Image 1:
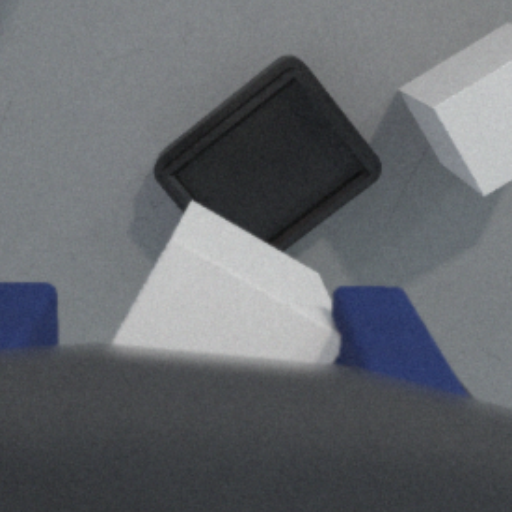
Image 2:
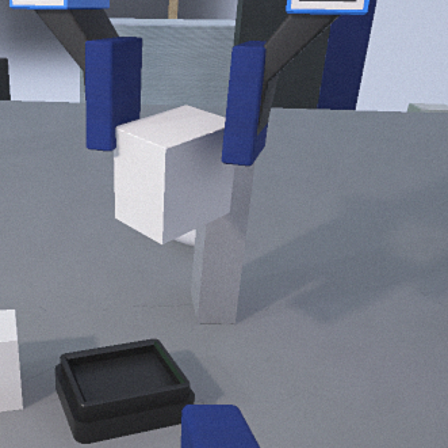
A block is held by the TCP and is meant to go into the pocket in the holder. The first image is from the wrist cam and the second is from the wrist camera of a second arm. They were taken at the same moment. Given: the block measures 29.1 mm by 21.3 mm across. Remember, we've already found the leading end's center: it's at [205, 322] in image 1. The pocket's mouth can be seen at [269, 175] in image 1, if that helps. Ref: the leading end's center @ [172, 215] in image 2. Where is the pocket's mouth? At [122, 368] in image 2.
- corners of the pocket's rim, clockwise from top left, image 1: [173, 177], [293, 83], [364, 174], [245, 264]
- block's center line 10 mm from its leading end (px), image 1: [201, 345]
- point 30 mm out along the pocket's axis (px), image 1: [279, 217]
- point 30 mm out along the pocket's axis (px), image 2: [124, 293]
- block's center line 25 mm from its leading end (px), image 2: [176, 138]
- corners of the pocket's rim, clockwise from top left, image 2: [67, 356], [153, 342], [181, 381], [86, 399]
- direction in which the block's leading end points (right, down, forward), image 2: [0.02, 0.82, 0.57]
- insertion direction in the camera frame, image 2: [-0.01, 0.90, 0.44]
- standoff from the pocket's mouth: 56.0 mm
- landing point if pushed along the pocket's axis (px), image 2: [163, 364]
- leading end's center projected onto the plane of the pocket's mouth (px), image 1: [212, 209]

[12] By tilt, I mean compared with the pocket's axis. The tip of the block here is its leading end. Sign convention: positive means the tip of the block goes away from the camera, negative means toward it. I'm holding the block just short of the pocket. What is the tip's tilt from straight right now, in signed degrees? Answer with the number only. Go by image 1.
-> 9

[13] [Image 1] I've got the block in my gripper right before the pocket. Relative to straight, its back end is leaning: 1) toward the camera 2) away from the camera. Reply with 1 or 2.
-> 1

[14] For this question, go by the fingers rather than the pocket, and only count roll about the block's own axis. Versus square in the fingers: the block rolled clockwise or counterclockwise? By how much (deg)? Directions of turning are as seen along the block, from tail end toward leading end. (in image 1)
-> clockwise, 29°

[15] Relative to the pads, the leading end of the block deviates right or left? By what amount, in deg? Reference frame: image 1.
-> right, 2°

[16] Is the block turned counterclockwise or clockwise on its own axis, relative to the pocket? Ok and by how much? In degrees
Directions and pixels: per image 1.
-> counterclockwise, 22°

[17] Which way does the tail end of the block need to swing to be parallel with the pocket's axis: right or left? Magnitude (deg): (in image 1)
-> right, 1°

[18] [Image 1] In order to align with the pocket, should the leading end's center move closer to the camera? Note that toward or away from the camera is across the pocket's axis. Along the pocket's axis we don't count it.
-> yes

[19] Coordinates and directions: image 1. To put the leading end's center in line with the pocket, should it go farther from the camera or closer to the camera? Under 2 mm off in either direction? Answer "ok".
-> closer
